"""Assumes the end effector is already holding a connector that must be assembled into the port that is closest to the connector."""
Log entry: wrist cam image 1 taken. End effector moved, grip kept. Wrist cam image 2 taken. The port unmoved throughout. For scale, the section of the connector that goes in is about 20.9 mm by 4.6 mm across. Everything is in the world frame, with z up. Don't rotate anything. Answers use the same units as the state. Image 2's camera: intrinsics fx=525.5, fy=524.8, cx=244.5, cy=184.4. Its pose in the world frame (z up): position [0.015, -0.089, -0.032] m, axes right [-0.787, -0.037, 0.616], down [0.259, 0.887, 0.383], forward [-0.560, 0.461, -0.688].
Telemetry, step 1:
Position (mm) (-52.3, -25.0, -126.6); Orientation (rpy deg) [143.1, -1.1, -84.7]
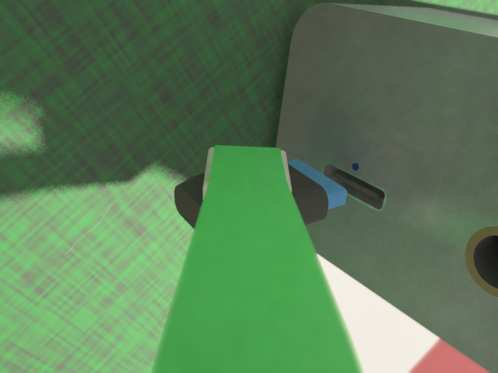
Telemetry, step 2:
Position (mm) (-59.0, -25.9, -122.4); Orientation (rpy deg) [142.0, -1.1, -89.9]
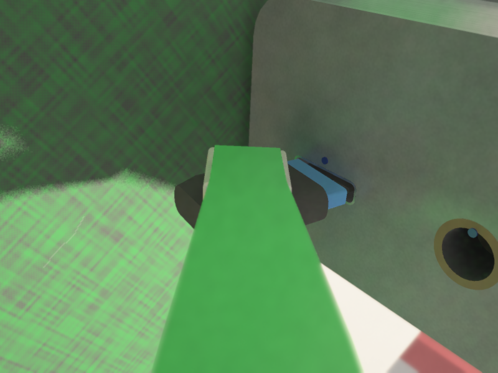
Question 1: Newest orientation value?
[142.0, -1.1, -89.9]
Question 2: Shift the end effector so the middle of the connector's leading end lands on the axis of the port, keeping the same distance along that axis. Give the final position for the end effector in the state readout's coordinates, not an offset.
(-59.0, -25.9, -122.5)
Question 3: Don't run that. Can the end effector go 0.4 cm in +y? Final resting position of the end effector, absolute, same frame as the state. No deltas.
(-59.0, -21.9, -122.4)
